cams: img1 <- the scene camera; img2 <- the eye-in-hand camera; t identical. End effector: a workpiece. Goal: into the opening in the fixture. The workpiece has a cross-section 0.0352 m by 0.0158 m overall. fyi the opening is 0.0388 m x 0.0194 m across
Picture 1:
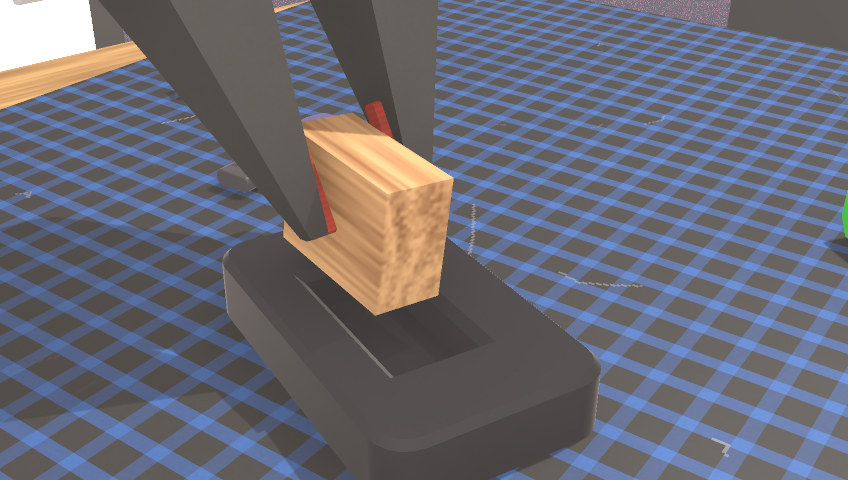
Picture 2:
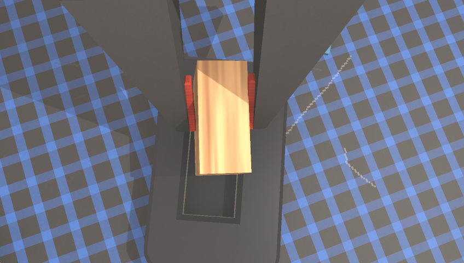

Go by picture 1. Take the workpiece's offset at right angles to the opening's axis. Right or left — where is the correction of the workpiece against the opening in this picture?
Right
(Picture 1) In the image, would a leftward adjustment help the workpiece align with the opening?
No
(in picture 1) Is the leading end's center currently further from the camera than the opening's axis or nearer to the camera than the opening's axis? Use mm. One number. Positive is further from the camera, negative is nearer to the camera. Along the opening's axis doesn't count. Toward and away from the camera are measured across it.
11.6
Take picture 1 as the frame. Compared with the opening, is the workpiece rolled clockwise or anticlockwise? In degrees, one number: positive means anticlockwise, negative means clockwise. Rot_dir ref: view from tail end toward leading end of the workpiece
6
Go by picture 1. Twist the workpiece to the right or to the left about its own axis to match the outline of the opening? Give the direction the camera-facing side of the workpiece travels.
Left
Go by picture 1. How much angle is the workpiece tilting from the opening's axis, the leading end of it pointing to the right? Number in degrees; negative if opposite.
-6
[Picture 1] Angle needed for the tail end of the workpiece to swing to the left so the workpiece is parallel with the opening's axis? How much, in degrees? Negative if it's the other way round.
6
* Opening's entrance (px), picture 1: (388, 305)
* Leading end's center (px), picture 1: (358, 265)
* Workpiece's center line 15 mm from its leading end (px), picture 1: (363, 202)
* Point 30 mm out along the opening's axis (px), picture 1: (387, 173)
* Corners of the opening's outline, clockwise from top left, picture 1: (304, 275), (384, 252), (481, 339), (394, 369)
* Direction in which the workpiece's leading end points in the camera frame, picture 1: [-0.11, 0.87, 0.48]
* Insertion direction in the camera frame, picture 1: [-0.01, 0.87, 0.49]
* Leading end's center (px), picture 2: (215, 127)
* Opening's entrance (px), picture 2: (212, 163)
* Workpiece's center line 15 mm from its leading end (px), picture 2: (219, 121)
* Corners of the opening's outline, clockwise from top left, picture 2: (191, 110), (242, 114), (235, 218), (182, 214)
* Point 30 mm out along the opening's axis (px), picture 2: (213, 153)
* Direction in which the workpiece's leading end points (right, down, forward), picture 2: [-0.13, 0.12, 0.98]
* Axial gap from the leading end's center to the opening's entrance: 2.8 mm
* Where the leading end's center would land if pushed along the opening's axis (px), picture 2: (215, 128)
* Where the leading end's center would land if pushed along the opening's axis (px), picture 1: (358, 276)
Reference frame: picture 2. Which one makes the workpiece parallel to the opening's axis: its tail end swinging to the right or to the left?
Left
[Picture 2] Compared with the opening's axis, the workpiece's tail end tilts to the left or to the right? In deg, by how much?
5° right
